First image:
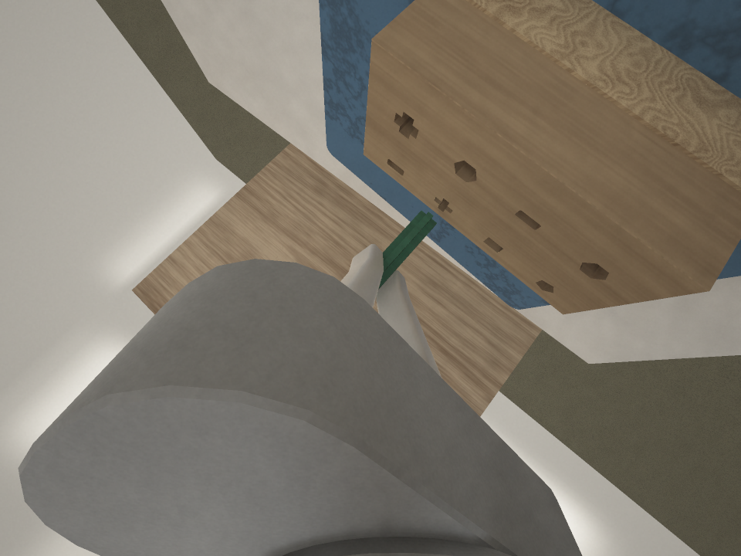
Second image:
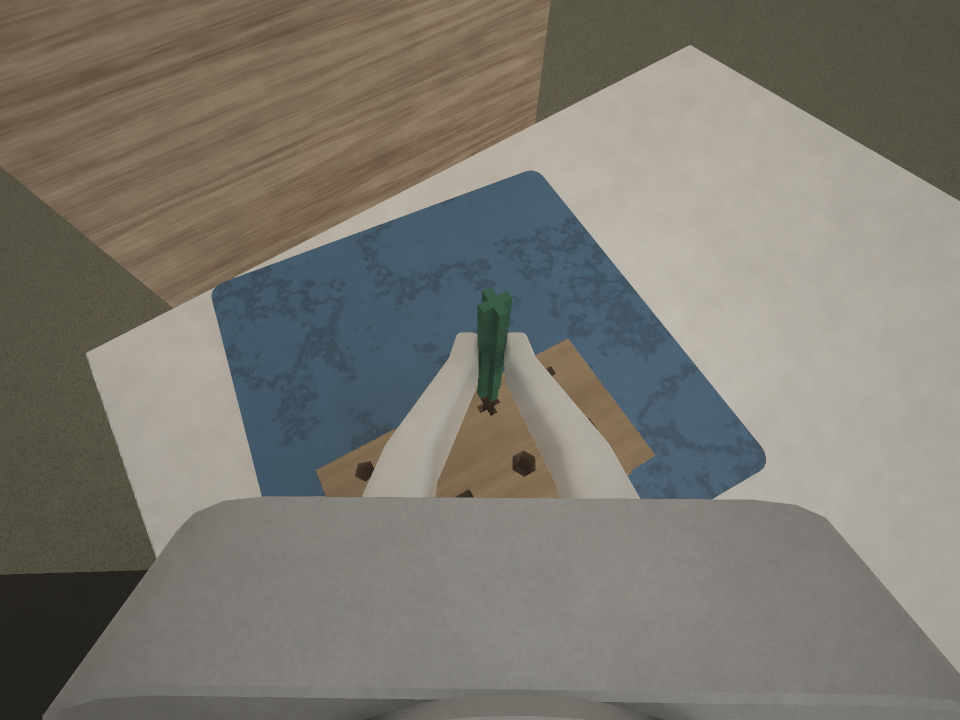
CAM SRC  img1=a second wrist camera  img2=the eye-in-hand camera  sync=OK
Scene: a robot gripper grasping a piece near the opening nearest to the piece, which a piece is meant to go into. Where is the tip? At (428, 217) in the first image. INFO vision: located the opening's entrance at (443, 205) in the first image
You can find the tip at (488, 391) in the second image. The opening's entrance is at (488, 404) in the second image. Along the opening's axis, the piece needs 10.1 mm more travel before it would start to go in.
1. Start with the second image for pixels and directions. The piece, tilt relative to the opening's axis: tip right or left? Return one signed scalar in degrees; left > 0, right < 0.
0
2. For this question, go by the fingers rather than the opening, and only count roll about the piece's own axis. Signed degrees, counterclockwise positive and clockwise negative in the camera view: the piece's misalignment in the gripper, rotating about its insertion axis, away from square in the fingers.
30°
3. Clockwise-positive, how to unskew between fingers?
+30°
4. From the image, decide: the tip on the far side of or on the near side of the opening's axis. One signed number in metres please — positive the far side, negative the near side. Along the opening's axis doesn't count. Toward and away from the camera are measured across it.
0.0039
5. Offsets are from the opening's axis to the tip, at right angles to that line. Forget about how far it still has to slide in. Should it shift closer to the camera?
Yes
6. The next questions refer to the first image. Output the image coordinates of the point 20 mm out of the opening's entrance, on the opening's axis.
(421, 229)
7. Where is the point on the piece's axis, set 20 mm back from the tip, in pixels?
(406, 242)
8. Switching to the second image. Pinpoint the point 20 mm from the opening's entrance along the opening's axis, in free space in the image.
(489, 391)
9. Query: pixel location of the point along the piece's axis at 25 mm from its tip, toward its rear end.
(490, 371)
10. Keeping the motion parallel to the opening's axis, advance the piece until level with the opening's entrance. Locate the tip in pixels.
(488, 397)
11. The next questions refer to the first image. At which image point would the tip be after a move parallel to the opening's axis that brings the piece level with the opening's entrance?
(439, 205)
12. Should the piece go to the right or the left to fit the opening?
It should go to the right.
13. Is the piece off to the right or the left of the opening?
It's off to the left.
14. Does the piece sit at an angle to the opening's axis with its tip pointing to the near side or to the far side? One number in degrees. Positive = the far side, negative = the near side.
0
